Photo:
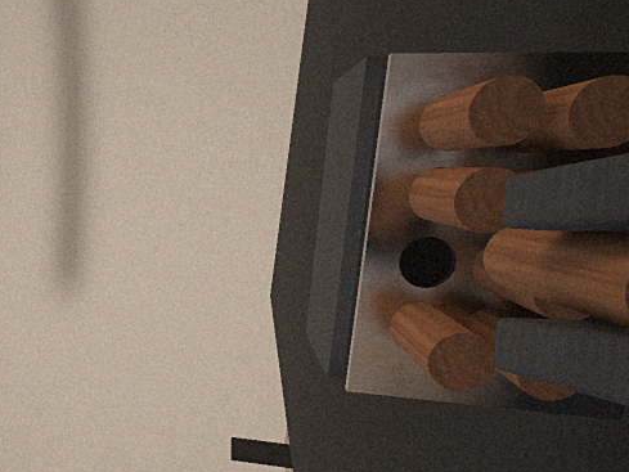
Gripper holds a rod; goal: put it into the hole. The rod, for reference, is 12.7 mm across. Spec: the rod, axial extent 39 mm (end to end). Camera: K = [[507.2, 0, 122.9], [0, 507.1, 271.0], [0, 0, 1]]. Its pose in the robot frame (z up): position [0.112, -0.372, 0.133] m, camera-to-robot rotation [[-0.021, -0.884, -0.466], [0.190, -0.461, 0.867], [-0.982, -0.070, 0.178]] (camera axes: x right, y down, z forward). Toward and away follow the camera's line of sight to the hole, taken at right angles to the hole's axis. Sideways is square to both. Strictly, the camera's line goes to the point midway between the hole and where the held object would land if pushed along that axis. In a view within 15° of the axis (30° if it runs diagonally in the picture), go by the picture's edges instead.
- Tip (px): [520, 256]
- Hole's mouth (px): [427, 262]
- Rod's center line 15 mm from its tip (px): [568, 266]
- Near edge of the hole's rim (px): [401, 253]
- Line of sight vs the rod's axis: 25°
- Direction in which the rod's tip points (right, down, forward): [0.23, -0.14, 0.96]
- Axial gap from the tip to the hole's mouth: 26.1 mm
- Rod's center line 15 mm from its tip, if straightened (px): [572, 271]
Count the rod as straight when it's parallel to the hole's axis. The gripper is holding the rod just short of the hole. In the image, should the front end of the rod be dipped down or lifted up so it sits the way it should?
up
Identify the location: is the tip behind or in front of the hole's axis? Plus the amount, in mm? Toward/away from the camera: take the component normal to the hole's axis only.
Behind, 4.1 mm
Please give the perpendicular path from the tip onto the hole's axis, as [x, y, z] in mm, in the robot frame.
[-6.0, -1.8, 6.4]
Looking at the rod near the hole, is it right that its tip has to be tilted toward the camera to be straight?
Yes
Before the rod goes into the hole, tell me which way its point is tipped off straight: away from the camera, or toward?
Away
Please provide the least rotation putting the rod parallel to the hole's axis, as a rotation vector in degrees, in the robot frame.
[2, 1, -3]
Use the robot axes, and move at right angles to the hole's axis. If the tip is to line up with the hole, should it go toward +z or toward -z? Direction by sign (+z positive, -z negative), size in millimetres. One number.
6.4
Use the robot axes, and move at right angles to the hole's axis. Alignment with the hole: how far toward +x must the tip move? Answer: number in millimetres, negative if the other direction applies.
-6.0
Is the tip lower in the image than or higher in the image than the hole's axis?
Higher
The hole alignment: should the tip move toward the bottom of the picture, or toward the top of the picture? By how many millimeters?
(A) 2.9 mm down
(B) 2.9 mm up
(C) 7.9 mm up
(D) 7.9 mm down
D
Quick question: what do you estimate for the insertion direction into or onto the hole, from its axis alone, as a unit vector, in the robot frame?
[-0.28, 0.96, 0.00]
